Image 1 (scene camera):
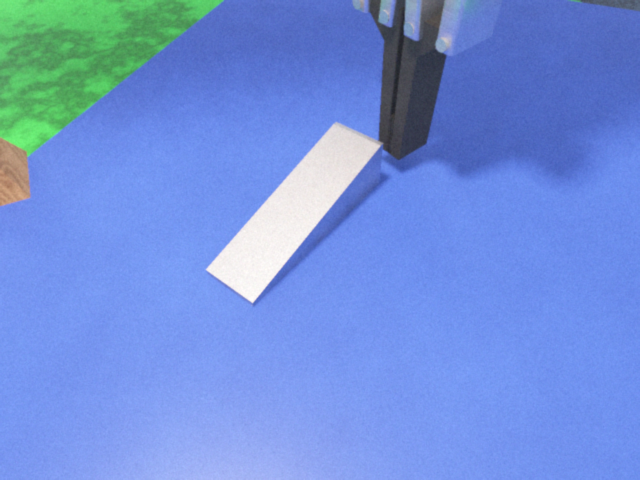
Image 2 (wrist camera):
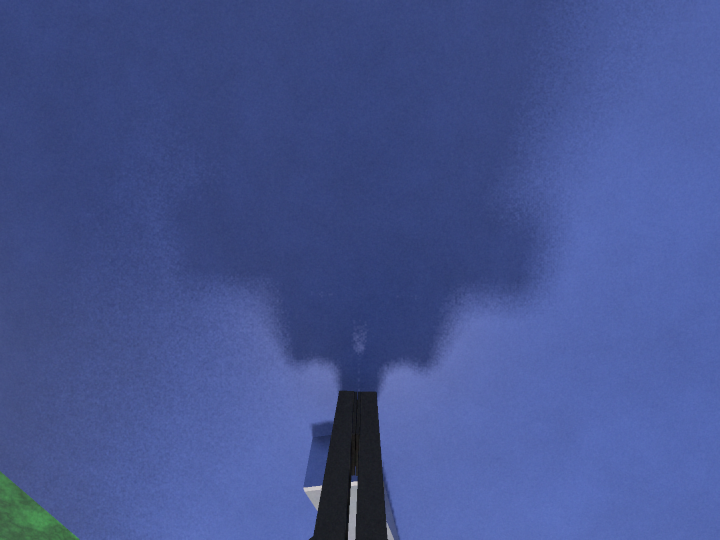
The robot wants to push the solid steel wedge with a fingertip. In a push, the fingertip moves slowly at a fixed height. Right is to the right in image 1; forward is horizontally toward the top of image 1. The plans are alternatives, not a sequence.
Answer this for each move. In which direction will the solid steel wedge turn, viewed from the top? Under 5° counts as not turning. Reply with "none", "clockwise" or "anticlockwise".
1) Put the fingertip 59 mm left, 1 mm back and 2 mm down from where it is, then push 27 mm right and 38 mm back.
clockwise
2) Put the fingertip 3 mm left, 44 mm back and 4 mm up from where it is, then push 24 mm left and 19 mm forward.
anticlockwise
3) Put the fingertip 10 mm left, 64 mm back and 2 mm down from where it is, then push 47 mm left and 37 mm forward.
clockwise
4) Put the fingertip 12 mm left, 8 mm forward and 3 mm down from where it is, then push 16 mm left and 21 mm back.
none
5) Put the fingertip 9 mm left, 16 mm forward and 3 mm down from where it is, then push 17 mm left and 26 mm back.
none
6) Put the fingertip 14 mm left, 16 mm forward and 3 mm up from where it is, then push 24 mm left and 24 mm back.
anticlockwise
